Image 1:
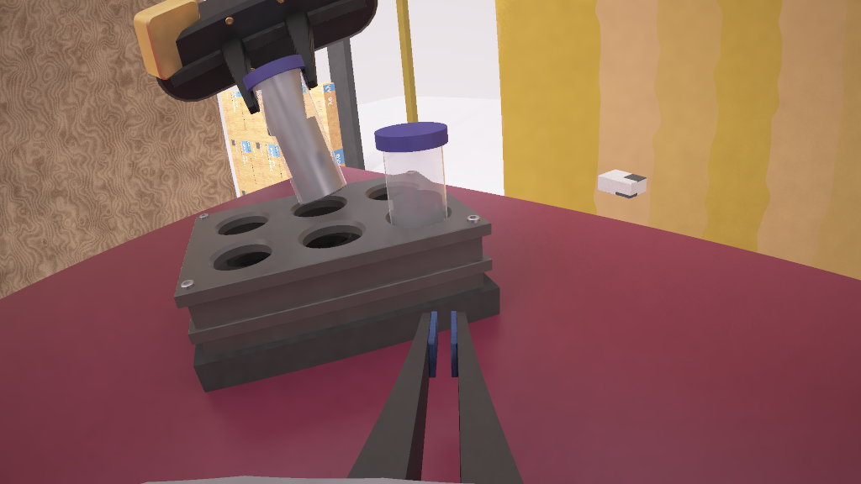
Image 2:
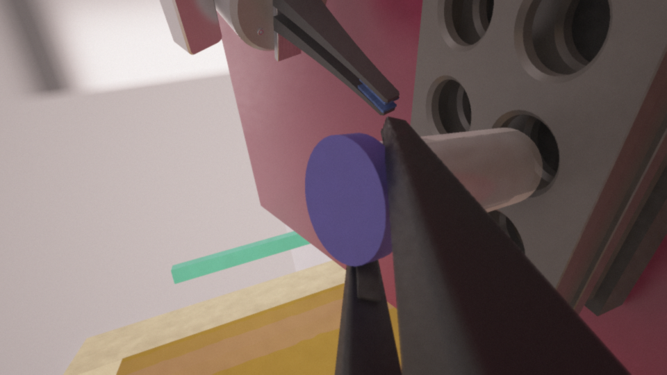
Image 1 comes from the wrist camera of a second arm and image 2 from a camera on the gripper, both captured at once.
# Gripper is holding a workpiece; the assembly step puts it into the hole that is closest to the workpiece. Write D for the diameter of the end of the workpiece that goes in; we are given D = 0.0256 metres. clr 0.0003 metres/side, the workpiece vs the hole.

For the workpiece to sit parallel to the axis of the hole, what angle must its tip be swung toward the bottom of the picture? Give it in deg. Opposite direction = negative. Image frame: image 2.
-2
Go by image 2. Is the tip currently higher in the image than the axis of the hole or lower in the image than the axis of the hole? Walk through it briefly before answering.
Tip at (504, 165), hole at (519, 154)
Gap along the axis ≈ 4.9 mm
Pushed straight in, it lands at (516, 162)
Its miss has a component of 6.9 px toward the bottom of the picture
Scale that way ≈ 2.98 px/mm
Offset = 6.9 / 2.98 = 2.3 mm
=> lower
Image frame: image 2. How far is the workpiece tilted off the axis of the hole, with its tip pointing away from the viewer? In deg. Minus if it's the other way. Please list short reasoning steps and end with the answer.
If it were straight, the workpiece would be seen about 48° from end-on
It's seen about 31° from end-on
Its rear end leans 48 - 31 = 17° toward the viewer, so its tip points away from the viewer
=> 17
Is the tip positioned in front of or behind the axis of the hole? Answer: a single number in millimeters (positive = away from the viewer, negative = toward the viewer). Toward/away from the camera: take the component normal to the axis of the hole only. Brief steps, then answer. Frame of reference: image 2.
Image 2: tip at (504, 165), hole at (519, 154)
Image 1: tip at (323, 195), hole at (318, 205)
Let g be the gap along the axis, d the offset away from image 2's camera, and s the offset downward in image 2
s ≈ 2.3 mm
In image 2 it looks 5.4 mm out along the axis: 0.71 g + 0.7 d - 0.01 s = 5.4
In image 1 it looks 4.6 mm out along the axis: 0.95 g - 0.23 d + 0.22 s = 4.6
Solving: g = 5.0 mm, d = 2.7 mm
=> 2.7
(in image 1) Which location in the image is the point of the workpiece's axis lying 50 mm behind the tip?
(285, 102)
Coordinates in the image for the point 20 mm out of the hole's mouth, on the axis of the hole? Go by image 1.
(312, 167)
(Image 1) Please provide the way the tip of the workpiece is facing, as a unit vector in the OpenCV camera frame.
[0.35, 0.89, 0.29]
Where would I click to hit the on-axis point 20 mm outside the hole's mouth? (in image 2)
(471, 167)
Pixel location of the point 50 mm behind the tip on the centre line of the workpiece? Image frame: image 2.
(398, 188)
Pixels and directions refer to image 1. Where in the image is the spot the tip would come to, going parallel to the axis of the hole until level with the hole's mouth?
(325, 204)
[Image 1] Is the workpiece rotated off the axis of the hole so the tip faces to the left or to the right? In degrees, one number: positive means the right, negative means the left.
13
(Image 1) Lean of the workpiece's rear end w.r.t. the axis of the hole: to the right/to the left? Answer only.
left
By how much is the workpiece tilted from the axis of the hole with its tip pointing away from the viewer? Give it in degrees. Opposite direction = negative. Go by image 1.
-11
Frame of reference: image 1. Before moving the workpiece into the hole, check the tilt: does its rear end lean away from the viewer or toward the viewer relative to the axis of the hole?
away
